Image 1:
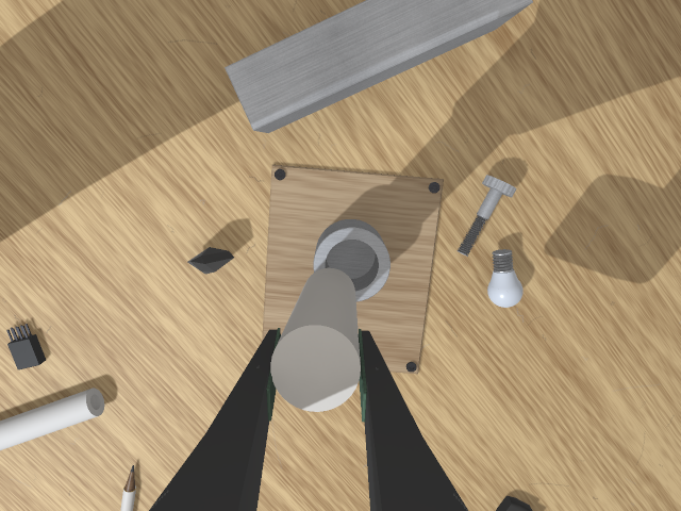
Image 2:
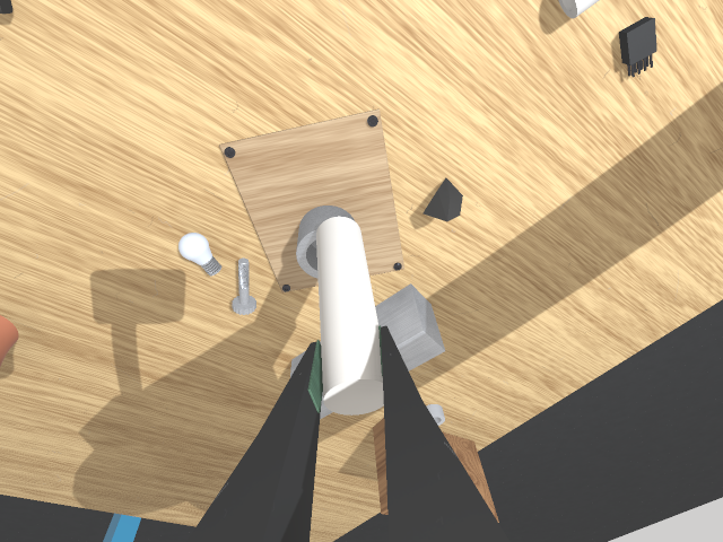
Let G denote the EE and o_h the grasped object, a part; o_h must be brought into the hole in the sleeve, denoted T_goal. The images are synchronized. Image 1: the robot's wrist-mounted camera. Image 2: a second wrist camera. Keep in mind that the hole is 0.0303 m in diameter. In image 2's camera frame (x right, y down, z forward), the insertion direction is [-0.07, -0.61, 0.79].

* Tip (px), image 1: (329, 293)
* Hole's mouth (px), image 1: (351, 265)
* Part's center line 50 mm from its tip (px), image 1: (325, 316)
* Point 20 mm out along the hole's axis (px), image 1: (353, 274)
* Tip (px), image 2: (338, 235)
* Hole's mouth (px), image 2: (328, 255)
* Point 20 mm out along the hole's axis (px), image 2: (328, 273)
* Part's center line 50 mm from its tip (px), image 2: (345, 289)
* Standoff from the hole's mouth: 0.0031 m
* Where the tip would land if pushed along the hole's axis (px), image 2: (338, 232)
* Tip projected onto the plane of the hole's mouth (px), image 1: (329, 292)

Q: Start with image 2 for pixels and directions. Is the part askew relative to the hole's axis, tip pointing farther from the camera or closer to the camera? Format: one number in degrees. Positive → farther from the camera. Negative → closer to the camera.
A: -5

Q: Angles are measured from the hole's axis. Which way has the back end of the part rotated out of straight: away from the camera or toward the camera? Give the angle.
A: Away from the camera, 5°

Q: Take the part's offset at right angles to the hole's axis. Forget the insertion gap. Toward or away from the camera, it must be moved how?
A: Away from the camera

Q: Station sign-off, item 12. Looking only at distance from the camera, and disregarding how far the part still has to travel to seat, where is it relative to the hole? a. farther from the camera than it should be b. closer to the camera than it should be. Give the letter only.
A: b

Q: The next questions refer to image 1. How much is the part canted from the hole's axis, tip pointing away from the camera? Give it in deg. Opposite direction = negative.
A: +5

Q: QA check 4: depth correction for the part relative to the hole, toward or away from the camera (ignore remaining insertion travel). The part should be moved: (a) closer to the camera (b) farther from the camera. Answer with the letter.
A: a
